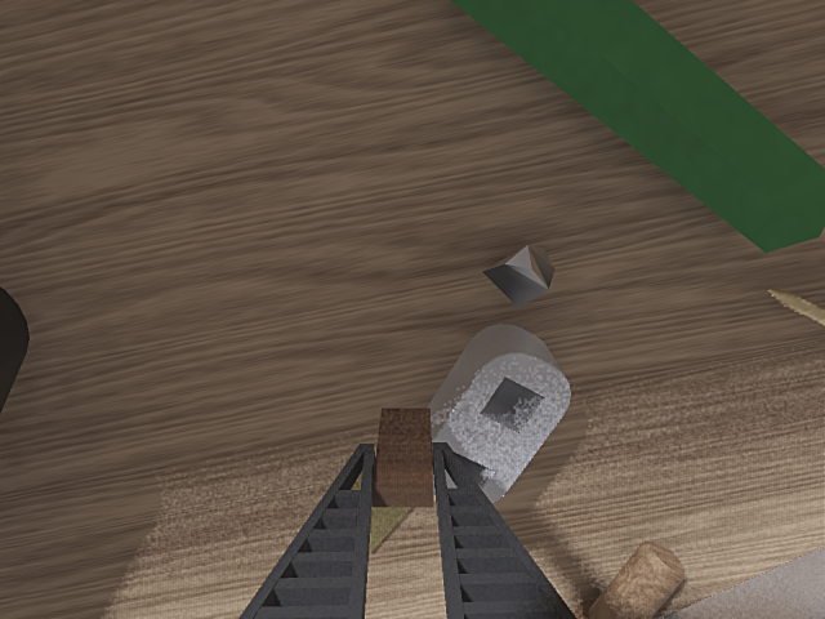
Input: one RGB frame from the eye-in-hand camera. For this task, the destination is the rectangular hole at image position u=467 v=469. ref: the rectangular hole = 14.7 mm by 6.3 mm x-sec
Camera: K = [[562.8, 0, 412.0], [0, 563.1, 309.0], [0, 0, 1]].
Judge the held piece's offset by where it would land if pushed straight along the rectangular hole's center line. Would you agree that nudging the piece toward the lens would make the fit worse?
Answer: Yes
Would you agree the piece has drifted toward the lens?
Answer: Yes
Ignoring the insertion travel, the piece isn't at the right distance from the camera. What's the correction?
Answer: Move it farther from the camera.
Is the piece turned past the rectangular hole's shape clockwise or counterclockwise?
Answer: counterclockwise
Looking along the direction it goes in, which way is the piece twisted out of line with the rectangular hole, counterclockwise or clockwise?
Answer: It's twisted 30° counterclockwise out of line.
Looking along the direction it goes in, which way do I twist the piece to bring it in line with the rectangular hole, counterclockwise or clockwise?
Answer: Twist it 30° clockwise.
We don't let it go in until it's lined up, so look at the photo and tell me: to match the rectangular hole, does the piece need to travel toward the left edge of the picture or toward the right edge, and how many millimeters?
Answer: Toward the right edge, 15.8 mm
